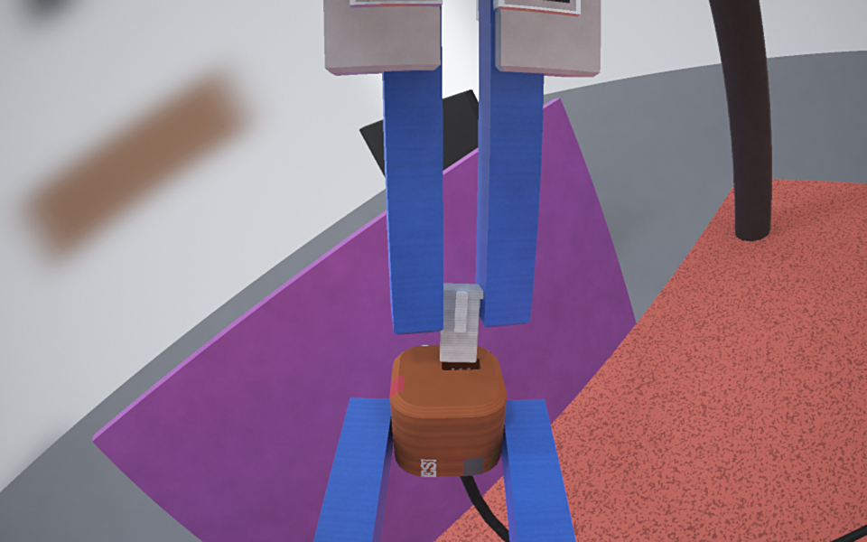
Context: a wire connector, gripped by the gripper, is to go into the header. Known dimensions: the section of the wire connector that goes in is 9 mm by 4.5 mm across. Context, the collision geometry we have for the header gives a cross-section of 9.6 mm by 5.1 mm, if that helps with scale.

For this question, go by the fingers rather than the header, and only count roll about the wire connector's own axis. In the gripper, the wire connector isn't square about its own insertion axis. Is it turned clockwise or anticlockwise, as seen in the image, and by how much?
clockwise, 8°
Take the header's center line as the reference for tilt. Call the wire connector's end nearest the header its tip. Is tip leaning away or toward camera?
toward
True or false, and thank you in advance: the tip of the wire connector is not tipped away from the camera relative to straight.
True
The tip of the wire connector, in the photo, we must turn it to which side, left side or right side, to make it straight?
right
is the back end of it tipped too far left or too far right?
right
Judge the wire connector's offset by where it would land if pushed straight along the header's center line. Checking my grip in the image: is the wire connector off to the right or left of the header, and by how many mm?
Left, 0.9 mm
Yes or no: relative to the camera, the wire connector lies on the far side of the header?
Yes
